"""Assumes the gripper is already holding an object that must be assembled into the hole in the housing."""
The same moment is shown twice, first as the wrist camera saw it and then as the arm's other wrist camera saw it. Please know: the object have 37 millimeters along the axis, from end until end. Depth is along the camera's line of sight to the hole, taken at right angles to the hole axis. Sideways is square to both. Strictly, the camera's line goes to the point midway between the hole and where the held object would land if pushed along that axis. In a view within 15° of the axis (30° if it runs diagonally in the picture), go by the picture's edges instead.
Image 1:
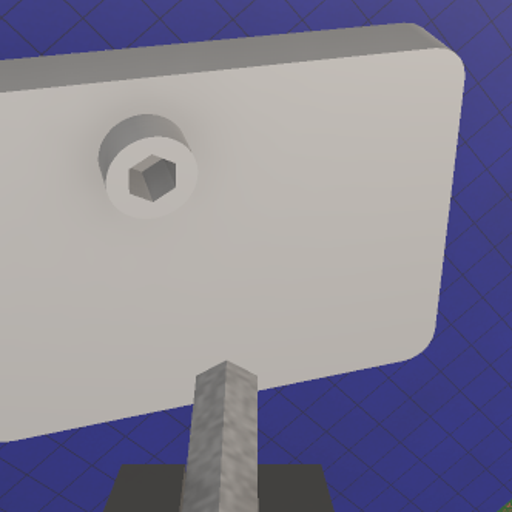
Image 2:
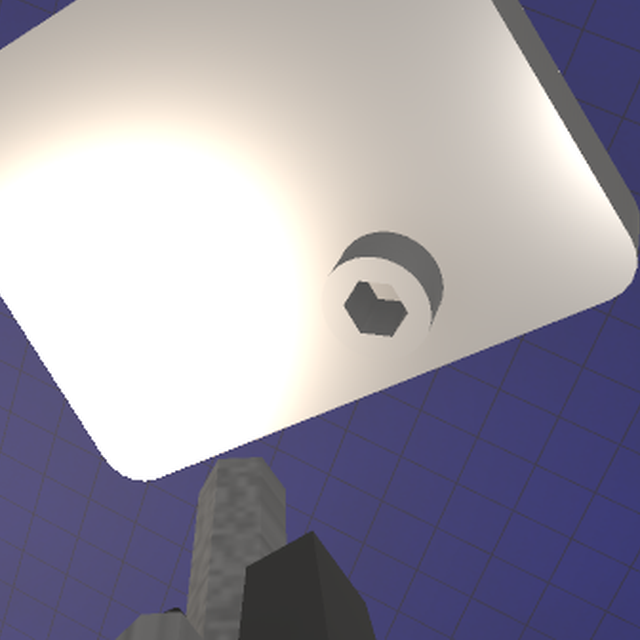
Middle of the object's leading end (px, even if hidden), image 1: [227, 388]
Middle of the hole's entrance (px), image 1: [152, 178]
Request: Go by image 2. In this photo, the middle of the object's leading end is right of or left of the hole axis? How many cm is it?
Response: 0.34 cm left
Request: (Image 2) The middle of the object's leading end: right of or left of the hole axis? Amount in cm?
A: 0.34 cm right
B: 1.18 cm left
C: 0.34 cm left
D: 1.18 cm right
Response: C
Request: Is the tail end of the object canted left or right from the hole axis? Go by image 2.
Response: Right
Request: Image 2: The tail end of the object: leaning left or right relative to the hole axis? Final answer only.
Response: Right
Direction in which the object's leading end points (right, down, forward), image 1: [0.00, -0.25, 0.97]
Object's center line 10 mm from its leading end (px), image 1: [224, 443]
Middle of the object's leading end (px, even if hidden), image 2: [242, 488]
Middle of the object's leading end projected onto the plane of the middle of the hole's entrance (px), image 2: [358, 285]
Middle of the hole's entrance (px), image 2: [375, 309]
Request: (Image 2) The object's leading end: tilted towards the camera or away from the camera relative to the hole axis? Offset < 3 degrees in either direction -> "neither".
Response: Away
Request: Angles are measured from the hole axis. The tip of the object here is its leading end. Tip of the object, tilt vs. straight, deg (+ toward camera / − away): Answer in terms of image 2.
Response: -10°
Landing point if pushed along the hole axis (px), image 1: [154, 199]
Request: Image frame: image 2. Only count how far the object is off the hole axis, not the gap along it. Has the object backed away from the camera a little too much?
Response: No
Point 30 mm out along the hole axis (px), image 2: [308, 436]
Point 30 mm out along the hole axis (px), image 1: [196, 289]
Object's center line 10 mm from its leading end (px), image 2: [239, 555]
